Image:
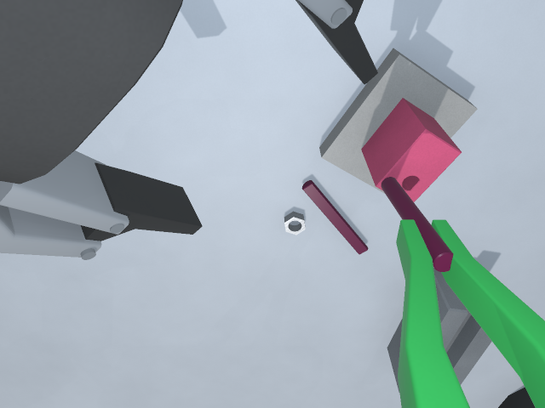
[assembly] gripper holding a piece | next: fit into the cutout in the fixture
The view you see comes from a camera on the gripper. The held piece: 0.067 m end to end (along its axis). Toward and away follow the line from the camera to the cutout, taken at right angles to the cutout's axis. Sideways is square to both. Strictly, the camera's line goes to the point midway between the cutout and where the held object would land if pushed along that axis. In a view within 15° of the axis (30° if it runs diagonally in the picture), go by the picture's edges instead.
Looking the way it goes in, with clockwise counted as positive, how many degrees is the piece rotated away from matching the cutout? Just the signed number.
-31

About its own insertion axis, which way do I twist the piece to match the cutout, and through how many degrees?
Clockwise, through 31 degrees.

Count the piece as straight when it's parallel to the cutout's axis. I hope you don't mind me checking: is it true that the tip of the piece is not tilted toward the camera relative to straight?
Yes

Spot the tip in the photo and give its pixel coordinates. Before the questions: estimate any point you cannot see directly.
[389, 184]

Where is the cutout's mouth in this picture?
[411, 183]

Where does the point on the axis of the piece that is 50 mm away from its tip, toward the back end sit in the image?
[427, 237]

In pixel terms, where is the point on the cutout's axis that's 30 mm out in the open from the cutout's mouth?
[430, 220]

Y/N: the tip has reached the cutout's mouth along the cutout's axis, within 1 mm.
yes

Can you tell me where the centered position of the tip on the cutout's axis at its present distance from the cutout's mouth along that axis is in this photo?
[411, 184]

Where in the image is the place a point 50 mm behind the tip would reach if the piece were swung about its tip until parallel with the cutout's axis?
[419, 251]

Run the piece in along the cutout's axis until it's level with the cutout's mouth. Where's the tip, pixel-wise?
[388, 183]

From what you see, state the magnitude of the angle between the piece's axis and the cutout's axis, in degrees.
8°
